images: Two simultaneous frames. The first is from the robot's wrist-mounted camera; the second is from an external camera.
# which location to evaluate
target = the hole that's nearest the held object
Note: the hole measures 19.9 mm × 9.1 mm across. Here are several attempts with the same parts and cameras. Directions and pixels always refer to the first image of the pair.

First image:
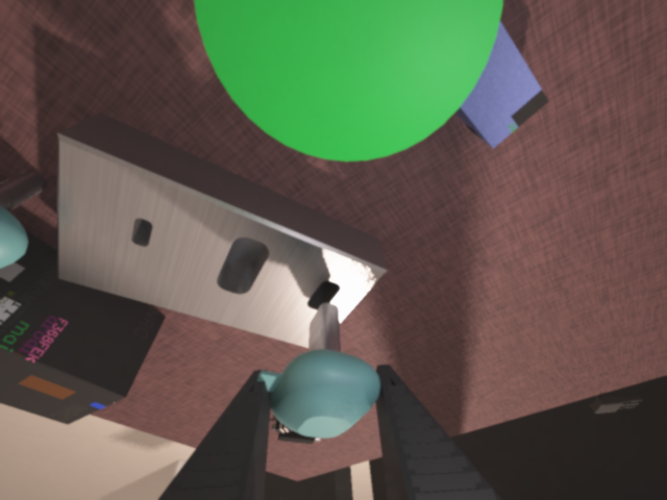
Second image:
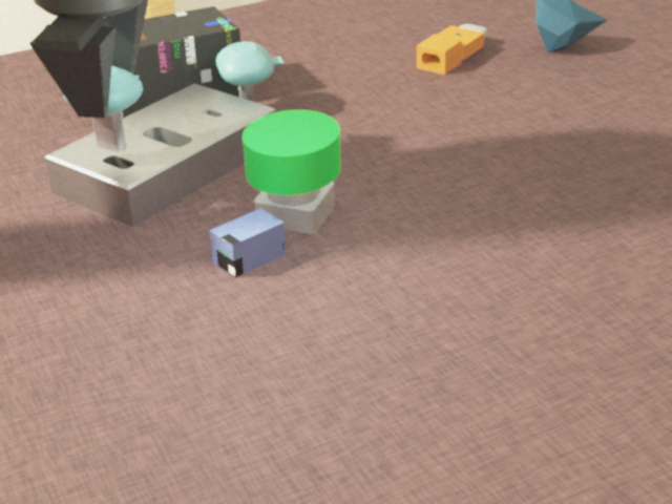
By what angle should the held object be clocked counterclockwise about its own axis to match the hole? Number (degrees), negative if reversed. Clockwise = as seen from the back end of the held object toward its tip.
-6
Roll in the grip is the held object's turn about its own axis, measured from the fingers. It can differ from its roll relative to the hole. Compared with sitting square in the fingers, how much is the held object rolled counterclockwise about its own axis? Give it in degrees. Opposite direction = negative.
-23
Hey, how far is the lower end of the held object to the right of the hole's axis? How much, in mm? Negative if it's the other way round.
0.0
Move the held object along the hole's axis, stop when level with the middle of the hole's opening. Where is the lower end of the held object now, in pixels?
[323, 300]

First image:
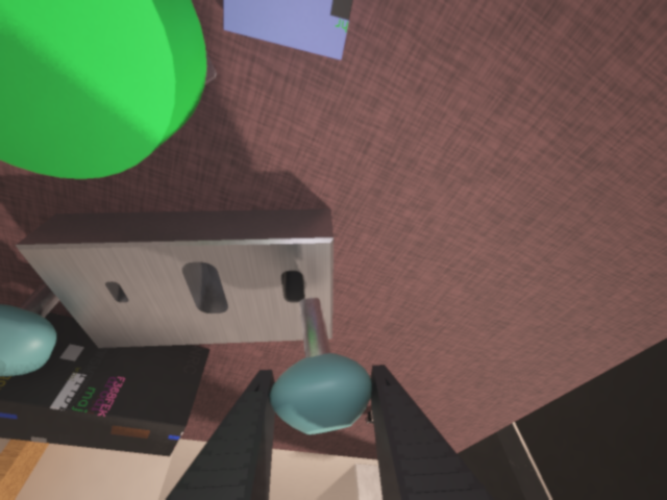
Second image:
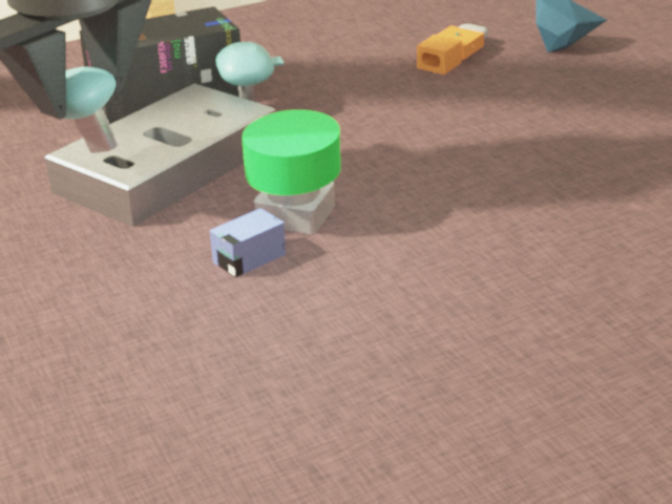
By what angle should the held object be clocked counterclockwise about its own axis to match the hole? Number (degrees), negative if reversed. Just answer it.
-9
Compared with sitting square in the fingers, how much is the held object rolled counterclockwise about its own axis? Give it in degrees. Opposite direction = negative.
8
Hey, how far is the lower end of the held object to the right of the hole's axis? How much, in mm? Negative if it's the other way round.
8.7
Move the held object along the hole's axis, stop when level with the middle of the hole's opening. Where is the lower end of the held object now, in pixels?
[312, 286]

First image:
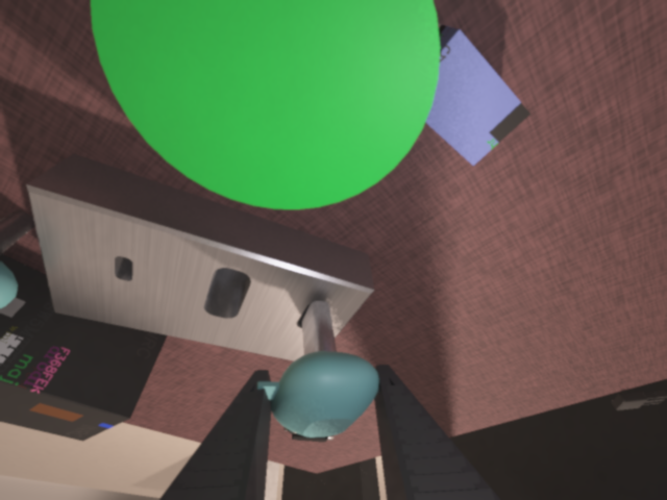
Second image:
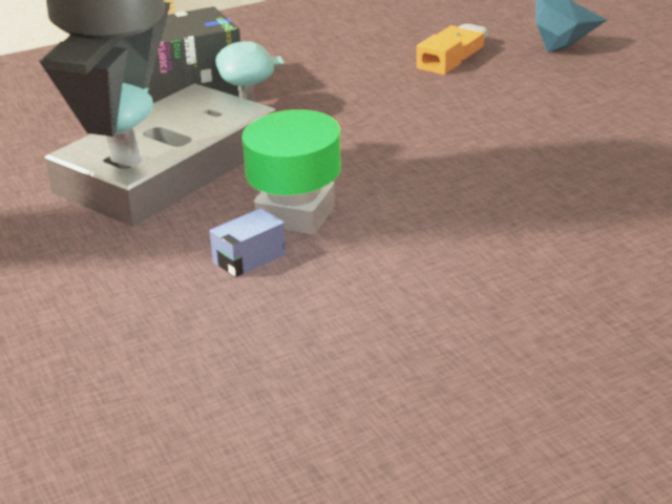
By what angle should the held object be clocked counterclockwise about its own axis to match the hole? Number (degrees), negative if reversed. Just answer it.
-6
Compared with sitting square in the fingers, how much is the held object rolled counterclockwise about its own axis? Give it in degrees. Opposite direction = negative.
-19
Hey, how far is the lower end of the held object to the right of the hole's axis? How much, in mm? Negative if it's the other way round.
1.5
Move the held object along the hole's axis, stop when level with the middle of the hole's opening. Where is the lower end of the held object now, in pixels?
[315, 309]

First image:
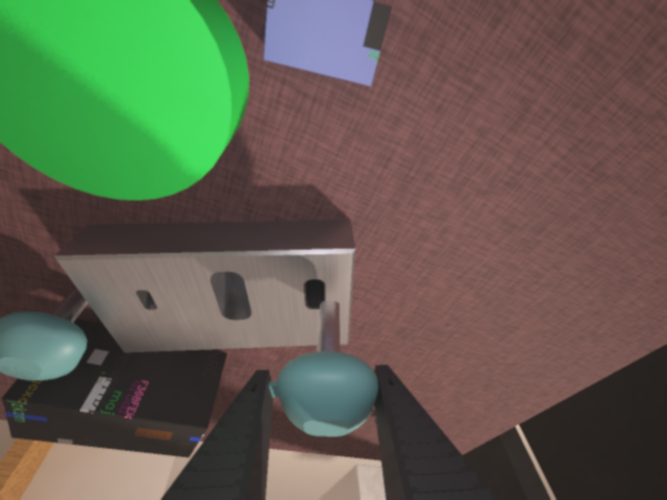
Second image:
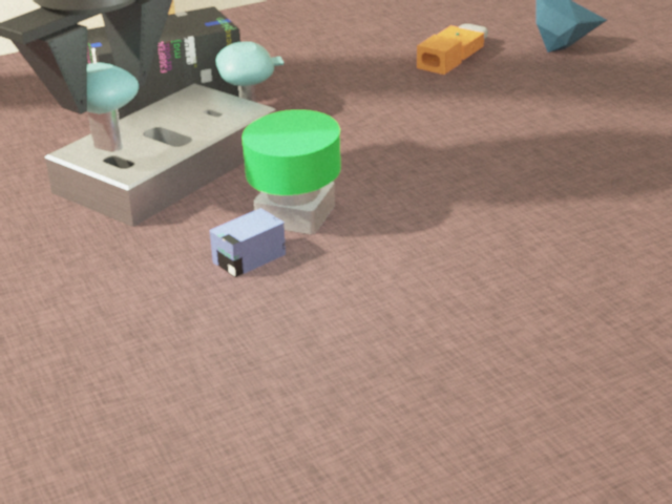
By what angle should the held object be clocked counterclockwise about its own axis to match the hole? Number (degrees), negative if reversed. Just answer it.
0
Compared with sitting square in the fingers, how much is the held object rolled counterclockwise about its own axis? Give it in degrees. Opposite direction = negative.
0
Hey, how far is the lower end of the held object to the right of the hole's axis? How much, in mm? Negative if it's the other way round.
6.9
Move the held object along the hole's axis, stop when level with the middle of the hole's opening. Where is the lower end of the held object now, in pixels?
[329, 292]

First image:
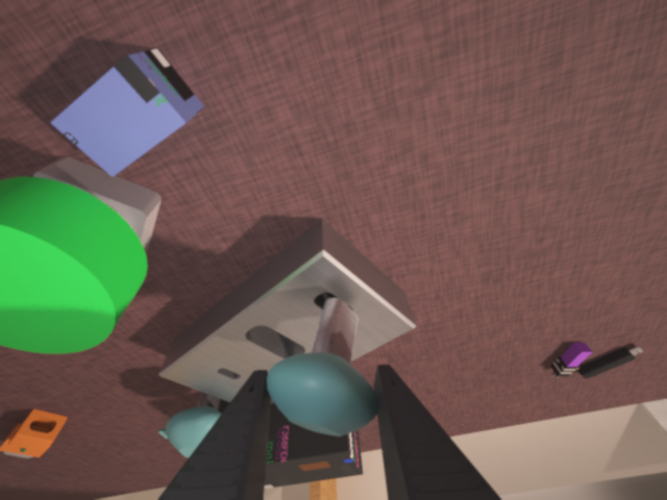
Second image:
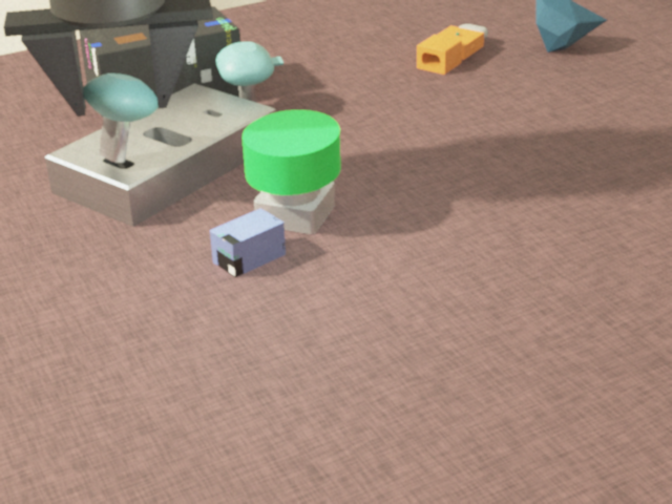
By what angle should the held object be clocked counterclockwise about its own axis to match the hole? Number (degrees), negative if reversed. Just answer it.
11
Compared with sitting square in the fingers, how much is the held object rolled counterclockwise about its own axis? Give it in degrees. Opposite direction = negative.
33
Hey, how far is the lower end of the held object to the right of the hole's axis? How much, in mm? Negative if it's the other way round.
3.8
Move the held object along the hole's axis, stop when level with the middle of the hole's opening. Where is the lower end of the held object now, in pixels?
[341, 300]

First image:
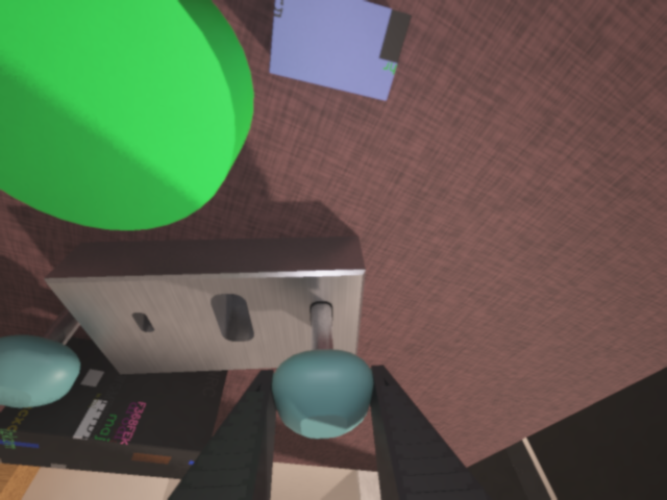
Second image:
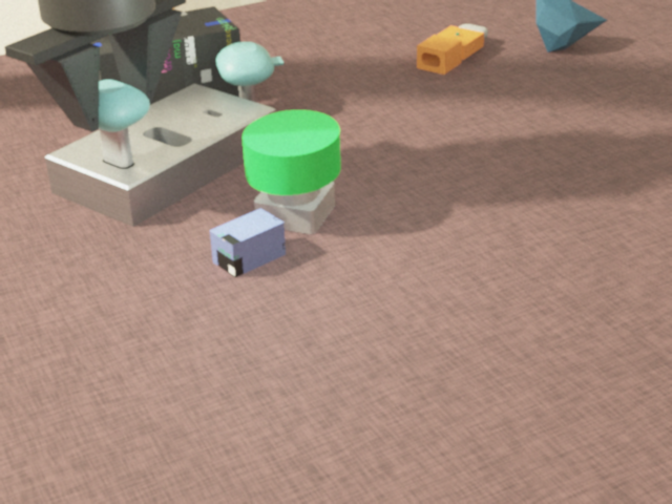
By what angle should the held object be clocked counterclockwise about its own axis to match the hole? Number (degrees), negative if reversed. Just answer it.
0
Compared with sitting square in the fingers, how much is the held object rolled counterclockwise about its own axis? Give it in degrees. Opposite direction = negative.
0
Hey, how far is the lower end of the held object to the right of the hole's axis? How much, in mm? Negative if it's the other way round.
0.0
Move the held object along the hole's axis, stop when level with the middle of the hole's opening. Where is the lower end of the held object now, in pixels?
[321, 316]
